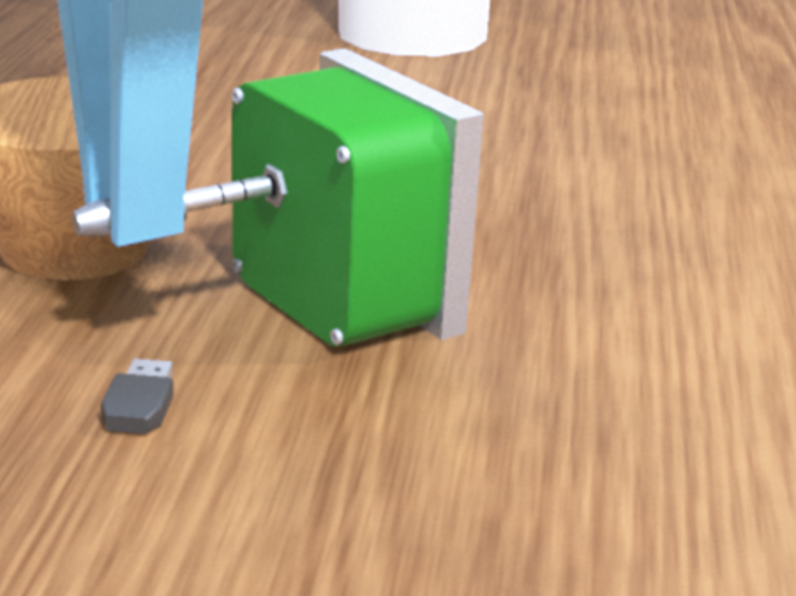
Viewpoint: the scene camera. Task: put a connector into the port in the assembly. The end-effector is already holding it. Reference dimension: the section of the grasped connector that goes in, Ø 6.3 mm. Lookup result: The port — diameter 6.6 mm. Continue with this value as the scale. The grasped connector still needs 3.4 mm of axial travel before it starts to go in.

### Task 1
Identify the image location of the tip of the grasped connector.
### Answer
(269, 185)
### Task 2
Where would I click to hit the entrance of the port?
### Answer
(271, 186)
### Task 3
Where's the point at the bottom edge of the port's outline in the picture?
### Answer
(273, 197)
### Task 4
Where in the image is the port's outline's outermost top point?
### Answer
(269, 176)
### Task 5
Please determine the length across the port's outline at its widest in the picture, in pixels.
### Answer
21 px
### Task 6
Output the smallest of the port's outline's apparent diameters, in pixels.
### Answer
10 px
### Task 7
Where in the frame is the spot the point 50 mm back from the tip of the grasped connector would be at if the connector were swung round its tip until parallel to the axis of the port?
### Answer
(125, 215)
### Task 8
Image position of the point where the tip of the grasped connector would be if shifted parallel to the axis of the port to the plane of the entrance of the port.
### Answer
(278, 183)
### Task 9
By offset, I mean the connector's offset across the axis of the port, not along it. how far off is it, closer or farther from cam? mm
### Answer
closer, 5 mm
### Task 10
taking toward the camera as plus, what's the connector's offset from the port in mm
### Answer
+5 mm
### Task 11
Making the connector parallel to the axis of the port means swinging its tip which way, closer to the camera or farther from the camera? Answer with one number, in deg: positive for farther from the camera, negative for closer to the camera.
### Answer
6
